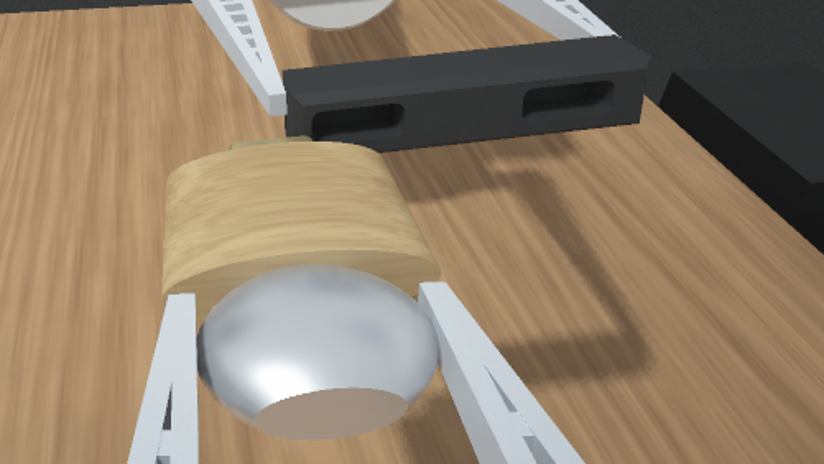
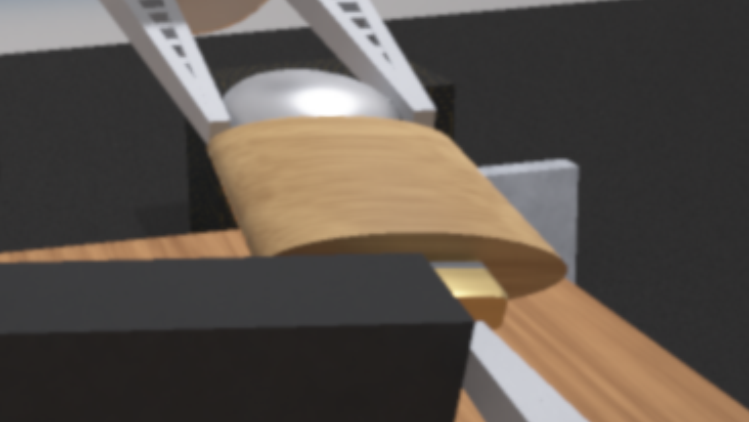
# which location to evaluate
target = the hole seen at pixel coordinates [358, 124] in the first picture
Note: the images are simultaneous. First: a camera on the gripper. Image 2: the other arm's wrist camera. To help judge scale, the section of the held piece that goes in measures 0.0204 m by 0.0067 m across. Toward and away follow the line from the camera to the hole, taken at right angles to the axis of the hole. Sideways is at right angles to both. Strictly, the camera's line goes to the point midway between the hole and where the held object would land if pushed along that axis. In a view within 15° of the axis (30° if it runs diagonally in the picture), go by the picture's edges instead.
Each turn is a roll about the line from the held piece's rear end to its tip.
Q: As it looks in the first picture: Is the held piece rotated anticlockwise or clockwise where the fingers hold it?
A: Anticlockwise
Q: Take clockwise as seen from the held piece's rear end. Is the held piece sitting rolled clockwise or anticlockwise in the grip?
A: Anticlockwise
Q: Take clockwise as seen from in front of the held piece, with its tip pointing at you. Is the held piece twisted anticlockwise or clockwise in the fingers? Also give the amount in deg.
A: 4 deg clockwise
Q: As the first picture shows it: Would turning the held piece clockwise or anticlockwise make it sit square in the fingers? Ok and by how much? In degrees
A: 4 deg clockwise
